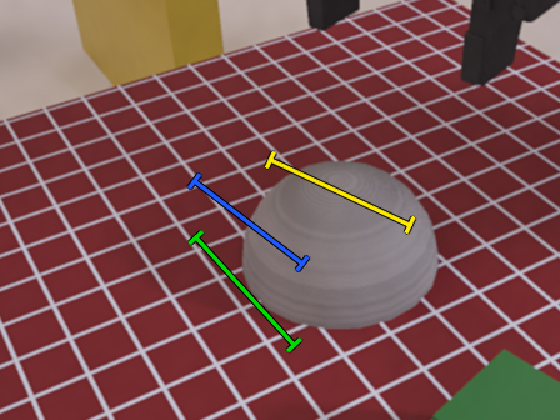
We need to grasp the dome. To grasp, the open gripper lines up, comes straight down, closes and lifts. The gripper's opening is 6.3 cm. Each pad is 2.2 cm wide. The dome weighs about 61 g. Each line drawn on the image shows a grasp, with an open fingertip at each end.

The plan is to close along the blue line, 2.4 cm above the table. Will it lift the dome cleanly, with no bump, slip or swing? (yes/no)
no
